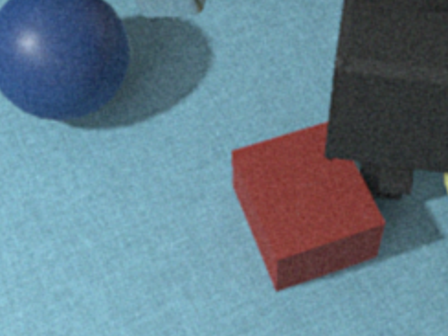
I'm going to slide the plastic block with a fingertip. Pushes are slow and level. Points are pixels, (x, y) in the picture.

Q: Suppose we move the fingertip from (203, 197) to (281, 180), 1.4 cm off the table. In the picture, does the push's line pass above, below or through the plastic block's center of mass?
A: Above it

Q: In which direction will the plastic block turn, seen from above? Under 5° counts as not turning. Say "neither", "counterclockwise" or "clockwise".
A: clockwise
